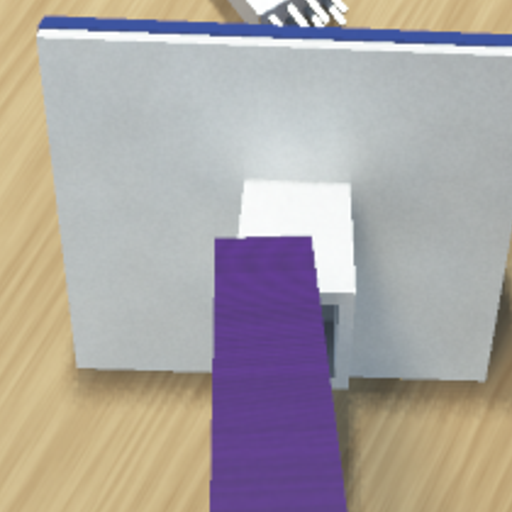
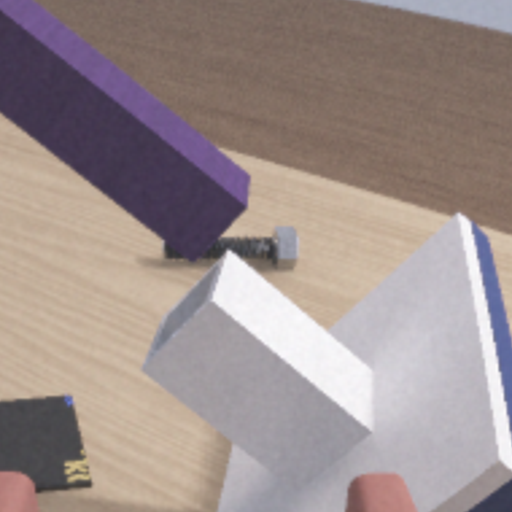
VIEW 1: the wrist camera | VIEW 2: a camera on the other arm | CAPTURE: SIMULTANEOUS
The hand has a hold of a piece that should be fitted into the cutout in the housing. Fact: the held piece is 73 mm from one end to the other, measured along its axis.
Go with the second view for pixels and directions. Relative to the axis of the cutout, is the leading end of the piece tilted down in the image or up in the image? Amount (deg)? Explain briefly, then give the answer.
Leading end at (223, 219)
30 mm back along its center line: (90, 113)
If it were straight, that would be at (92, 109)
The difference has a component of 4.7 px down in the image
At about 5.81 px/mm, that's 4.7 / 5.81 = 0.8 mm
Its back end leans asin(0.8 / 30) = 2° that way, so its leading end points up in the image
Answer: Up, 2°
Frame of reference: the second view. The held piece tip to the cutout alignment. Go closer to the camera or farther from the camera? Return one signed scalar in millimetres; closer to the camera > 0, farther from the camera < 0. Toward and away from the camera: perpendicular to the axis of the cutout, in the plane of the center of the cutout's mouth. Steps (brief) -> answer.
The second view: leading end at (223, 219), cutout at (185, 308)
The first view: leading end at (265, 275), cutout at (292, 340)
Let g be the gap along the axis, d the offset away from the second view's camera, and s the offset downward in the second view
s ≈ -16.6 mm
In the second view it looks 4.7 mm out along the axis: 0.98 g + 0.19 d + 0.01 s = 4.7
In the first view it looks -4.5 mm across the axis (right is positive): -0.9 d + 0.44 s = -4.5
Solving: g = 5.6 mm, d = -3.1 mm
Answer: -3.1
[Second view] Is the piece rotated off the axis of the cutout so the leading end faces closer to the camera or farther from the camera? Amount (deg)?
Farther, 4°
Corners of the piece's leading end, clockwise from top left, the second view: (251, 176), (248, 208), (194, 264), (201, 229)
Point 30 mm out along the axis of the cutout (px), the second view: (56, 202)
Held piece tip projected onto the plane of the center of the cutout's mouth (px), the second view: (247, 239)
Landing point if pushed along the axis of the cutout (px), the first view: (266, 256)
